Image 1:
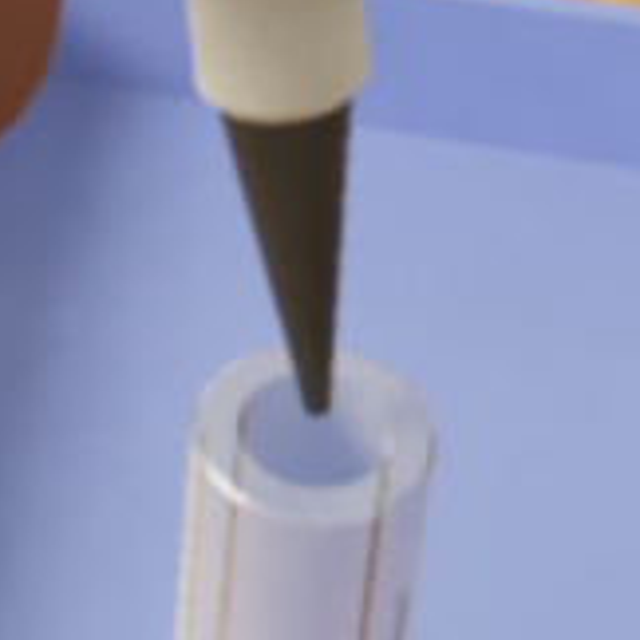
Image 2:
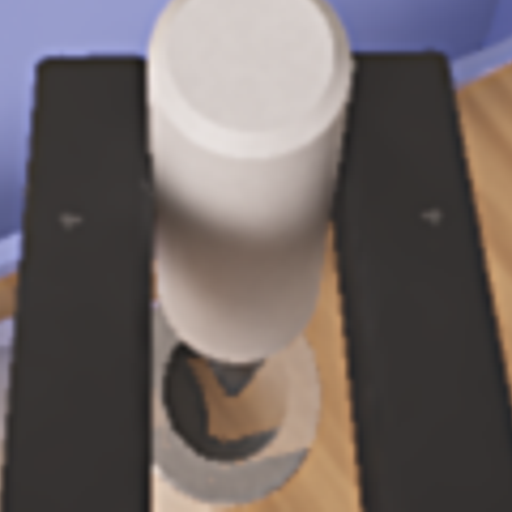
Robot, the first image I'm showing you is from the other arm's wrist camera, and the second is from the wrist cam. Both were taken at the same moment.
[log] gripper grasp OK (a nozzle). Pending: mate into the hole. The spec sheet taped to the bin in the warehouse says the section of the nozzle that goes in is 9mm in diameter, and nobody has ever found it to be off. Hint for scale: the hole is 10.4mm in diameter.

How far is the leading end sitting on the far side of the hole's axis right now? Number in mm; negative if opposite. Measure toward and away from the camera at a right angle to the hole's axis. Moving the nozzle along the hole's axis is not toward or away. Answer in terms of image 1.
0.2
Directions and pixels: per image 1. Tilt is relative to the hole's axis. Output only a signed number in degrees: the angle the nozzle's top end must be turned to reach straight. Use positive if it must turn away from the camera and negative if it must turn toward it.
-17
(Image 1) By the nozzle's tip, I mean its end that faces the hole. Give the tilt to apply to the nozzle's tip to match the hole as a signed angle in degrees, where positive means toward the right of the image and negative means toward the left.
-11°
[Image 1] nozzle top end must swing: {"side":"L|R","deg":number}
{"side":"R","deg":11}
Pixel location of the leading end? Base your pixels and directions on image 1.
(317, 410)
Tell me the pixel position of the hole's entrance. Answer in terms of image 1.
(314, 429)
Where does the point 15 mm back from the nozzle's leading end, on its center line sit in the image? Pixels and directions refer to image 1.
(296, 210)
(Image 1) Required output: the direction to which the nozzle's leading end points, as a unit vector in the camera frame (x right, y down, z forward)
[0.13, 0.91, 0.39]
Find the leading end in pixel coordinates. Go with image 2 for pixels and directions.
(233, 385)
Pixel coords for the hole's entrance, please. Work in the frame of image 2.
(225, 390)
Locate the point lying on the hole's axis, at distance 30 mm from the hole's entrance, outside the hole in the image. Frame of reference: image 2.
(367, 343)
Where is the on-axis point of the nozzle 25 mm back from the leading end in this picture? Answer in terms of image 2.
(238, 276)
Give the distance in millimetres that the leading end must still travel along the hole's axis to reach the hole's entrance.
1.8 mm
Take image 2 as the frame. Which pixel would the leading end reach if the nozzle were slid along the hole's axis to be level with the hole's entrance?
(225, 387)
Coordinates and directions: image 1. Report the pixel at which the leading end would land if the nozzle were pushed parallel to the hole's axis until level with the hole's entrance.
(315, 428)
